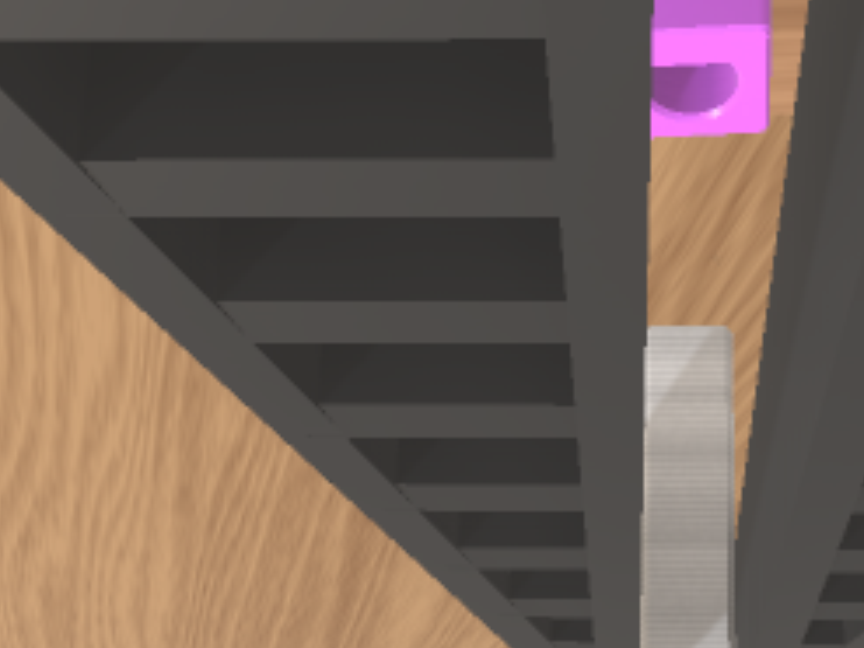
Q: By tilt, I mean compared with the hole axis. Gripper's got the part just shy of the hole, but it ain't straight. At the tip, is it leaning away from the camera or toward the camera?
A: Toward
